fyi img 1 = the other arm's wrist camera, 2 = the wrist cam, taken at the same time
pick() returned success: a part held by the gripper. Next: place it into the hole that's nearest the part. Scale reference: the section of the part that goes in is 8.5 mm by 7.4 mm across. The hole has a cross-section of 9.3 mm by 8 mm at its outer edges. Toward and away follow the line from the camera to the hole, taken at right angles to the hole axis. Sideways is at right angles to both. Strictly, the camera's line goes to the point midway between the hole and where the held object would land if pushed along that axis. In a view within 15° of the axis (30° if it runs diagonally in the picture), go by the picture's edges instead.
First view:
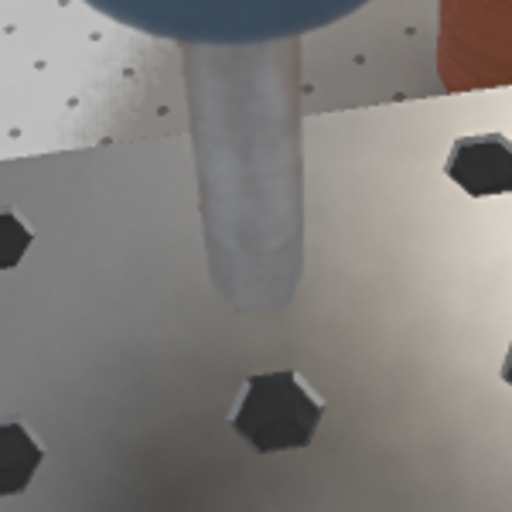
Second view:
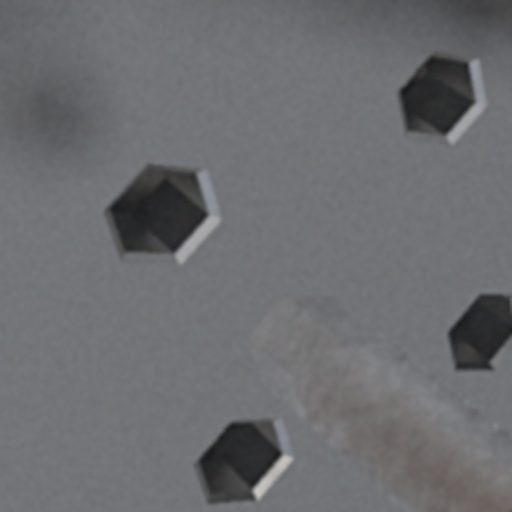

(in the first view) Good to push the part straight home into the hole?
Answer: Not yet. Swing the part's back end 2.2° left, pivoting on its leading end. Then push it straight in.
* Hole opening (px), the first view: [276, 411]
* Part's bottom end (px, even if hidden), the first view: [257, 280]
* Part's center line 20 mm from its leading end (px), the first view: [247, 132]
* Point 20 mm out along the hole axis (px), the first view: [262, 308]
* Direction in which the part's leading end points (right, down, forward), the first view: [-0.01, 0.55, 0.84]
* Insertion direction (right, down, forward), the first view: [0.03, 0.54, 0.84]
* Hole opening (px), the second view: [164, 215]
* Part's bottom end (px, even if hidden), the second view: [294, 335]
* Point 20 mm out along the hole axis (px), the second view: [271, 310]
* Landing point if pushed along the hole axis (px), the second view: [161, 217]
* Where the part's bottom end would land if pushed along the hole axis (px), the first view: [275, 409]
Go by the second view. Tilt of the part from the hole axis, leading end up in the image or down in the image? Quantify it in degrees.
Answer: 1.1° down
